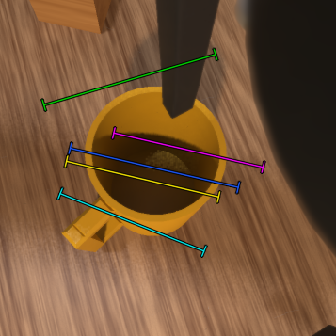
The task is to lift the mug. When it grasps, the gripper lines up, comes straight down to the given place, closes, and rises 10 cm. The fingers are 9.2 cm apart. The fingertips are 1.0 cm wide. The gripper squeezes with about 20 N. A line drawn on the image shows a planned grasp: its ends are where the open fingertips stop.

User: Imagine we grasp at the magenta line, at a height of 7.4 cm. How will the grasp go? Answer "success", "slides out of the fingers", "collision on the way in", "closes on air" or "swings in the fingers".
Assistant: collision on the way in
